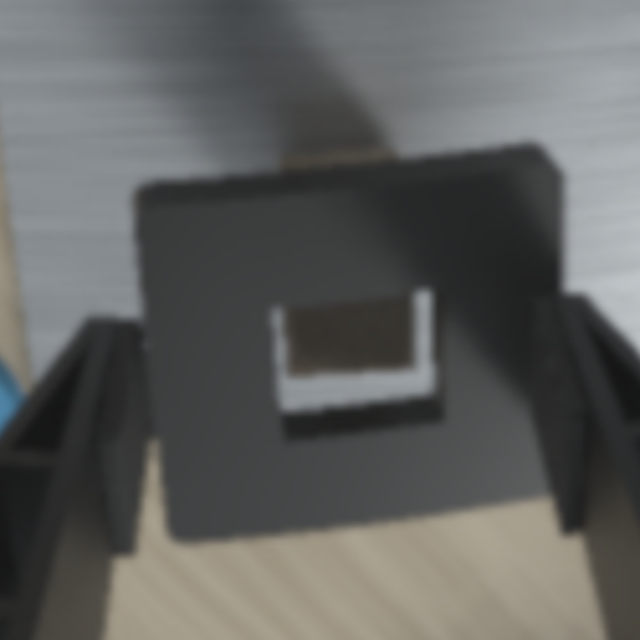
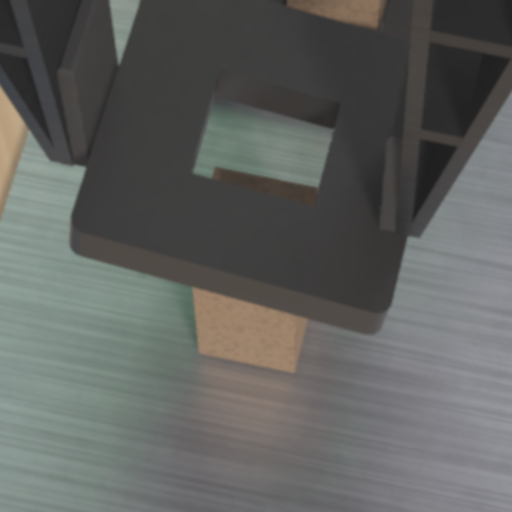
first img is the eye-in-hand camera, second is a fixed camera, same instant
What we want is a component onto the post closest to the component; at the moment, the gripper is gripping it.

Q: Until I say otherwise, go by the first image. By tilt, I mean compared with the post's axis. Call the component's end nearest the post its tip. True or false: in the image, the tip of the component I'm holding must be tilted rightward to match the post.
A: True
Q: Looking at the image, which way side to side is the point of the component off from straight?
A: Left
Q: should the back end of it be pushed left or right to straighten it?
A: left
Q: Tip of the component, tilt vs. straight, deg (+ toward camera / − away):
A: -3°
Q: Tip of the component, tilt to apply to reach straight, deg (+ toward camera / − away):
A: 3°
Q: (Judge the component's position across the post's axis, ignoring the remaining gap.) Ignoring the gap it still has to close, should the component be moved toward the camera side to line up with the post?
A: No
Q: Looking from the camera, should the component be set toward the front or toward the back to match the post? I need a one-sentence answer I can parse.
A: It should be set toward the back.
